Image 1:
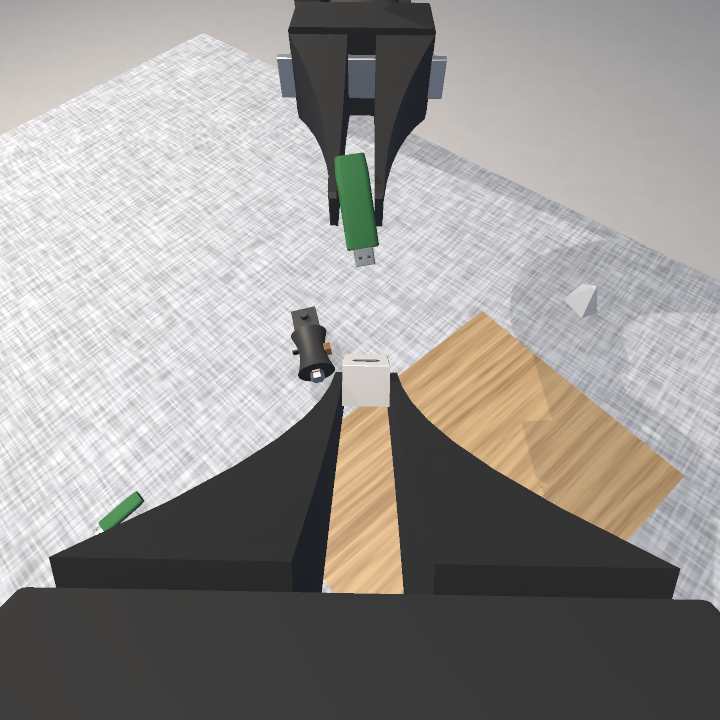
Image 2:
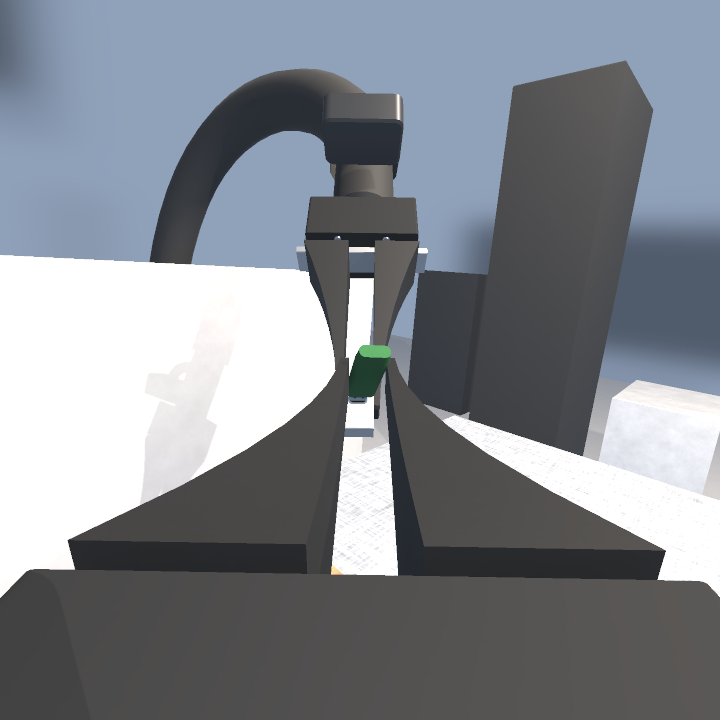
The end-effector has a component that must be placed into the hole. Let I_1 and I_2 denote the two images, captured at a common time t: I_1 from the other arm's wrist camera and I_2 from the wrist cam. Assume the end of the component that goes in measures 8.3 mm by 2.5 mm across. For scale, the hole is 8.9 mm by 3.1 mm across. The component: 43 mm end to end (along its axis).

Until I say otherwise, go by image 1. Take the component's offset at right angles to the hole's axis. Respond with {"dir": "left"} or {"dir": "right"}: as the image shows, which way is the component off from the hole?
{"dir": "left"}
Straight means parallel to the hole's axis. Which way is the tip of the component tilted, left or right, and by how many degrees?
Right, 10 degrees
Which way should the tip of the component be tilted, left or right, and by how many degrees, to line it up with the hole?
Left, 10 degrees
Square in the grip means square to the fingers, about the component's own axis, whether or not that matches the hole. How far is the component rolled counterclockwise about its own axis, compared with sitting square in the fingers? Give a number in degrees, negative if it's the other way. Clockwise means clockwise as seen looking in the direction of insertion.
4
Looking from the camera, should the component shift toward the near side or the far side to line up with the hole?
Near side
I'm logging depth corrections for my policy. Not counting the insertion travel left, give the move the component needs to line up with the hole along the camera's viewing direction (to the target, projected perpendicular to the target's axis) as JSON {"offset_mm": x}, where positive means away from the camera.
{"offset_mm": -14.2}
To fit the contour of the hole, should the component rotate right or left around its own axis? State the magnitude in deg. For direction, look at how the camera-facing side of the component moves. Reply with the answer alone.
4 degrees left
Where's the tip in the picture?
(365, 265)
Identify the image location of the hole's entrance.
(366, 360)
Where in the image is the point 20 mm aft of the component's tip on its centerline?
(358, 215)
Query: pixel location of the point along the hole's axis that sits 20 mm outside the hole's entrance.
(367, 310)
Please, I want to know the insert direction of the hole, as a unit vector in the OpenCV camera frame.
[-0.01, 0.98, 0.18]
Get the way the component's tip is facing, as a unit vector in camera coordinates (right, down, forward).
[0.15, 0.96, 0.22]
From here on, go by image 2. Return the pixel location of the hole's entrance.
(357, 399)
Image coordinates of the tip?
(357, 398)
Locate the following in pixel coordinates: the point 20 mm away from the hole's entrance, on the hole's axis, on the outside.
(357, 385)
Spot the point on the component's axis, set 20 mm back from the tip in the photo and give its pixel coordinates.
(365, 378)
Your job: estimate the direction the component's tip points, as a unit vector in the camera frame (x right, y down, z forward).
[-0.17, 0.48, 0.86]
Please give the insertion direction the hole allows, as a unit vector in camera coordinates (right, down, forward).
[0.00, 0.44, 0.90]
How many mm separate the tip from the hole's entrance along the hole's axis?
37.8 mm
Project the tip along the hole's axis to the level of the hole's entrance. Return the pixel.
(358, 424)
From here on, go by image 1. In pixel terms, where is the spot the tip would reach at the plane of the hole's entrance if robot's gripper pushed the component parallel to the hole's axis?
(364, 354)
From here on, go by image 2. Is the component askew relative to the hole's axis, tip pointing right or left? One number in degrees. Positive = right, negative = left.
-10
